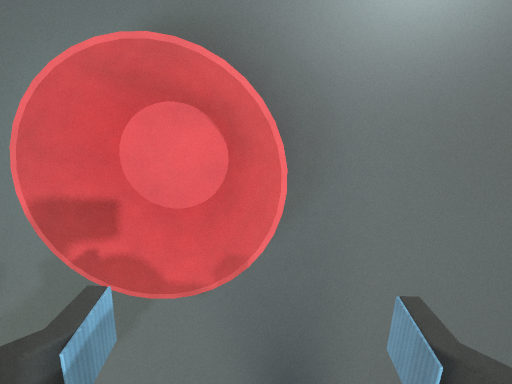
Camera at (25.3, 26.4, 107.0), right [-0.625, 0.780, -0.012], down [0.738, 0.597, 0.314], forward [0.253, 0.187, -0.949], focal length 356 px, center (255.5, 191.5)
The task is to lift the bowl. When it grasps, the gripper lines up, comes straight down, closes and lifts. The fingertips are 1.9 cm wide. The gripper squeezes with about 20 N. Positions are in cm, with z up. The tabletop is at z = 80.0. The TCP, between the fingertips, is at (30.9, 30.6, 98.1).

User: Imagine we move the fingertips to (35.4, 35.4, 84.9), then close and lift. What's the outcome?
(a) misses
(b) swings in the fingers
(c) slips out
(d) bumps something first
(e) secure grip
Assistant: d

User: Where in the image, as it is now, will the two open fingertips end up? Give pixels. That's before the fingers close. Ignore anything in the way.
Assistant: (211, 272) and (328, 276)

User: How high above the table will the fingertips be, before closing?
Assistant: 4.9 cm
